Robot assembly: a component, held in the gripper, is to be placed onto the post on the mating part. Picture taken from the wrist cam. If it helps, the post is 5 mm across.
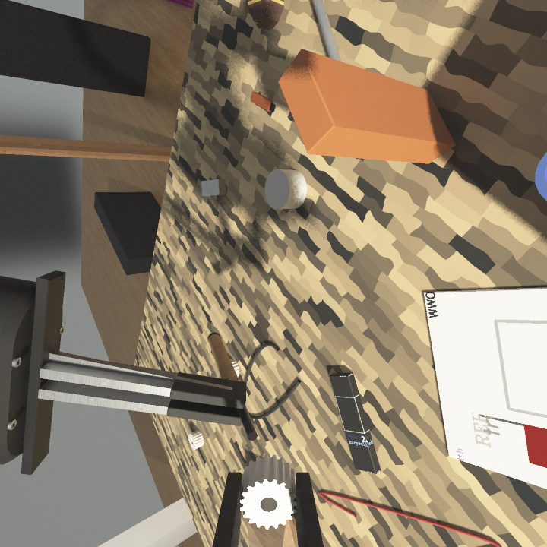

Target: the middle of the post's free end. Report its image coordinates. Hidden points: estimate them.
(252, 436)
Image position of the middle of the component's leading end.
(268, 477)
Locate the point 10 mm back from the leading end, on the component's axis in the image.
(268, 496)
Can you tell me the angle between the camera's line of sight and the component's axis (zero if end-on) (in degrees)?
42
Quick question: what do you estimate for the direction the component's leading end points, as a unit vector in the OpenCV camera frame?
[-0.01, -0.20, 0.98]
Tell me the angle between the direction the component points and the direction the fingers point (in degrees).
12
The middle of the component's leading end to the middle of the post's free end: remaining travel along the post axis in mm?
27 mm
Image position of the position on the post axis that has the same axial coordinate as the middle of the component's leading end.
(268, 477)
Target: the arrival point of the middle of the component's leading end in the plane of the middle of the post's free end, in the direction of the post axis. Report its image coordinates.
(252, 436)
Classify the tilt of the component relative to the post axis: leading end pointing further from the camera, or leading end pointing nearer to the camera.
further
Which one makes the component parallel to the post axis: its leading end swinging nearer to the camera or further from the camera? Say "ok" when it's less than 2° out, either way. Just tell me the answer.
nearer
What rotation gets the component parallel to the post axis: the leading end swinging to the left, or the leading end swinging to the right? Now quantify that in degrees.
16° left
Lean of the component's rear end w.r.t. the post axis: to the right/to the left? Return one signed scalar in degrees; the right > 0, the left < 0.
-16
